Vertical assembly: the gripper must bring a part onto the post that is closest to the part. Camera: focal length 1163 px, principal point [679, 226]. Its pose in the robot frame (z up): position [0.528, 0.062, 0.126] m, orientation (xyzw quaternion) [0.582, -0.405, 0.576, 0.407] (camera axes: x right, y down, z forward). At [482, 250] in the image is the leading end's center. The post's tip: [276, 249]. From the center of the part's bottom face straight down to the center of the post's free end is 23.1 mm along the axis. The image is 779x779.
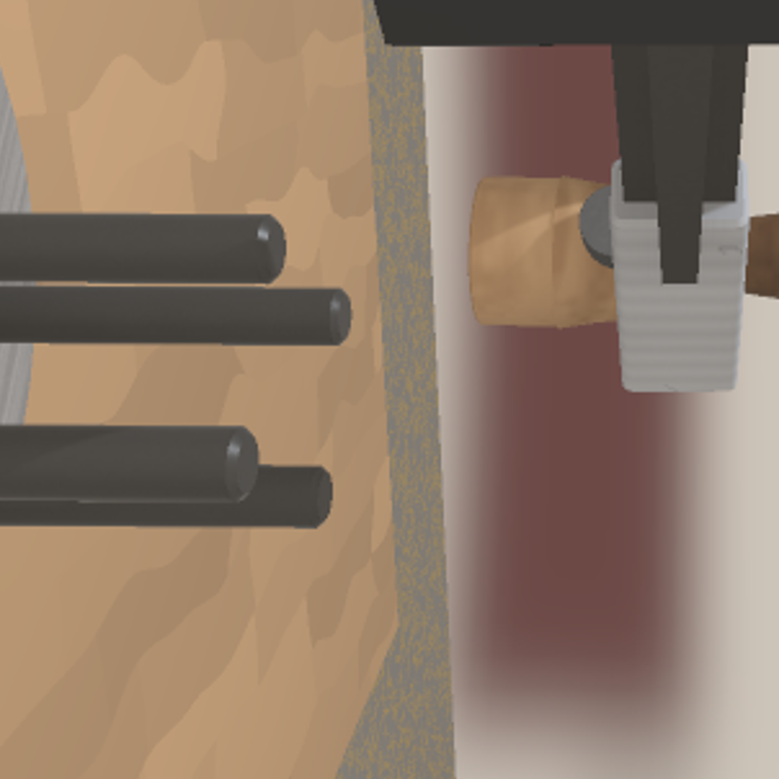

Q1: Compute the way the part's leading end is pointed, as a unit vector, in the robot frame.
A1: [0.01, 0.00, -1.00]
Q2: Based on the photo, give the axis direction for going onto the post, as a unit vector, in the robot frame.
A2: [0.00, 0.00, -1.00]
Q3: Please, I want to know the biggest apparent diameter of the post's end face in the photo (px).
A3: 55 px
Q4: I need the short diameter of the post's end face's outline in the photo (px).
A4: 19 px
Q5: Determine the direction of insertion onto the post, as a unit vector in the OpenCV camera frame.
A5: [-1.00, -0.01, 0.00]
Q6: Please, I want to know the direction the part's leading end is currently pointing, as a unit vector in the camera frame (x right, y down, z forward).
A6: [-1.00, -0.02, 0.01]
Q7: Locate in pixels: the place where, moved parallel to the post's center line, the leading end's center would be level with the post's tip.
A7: [276, 249]
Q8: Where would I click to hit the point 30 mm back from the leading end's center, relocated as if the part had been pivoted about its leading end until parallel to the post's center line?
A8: [749, 252]
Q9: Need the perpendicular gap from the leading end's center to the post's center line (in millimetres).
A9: 0.0 mm
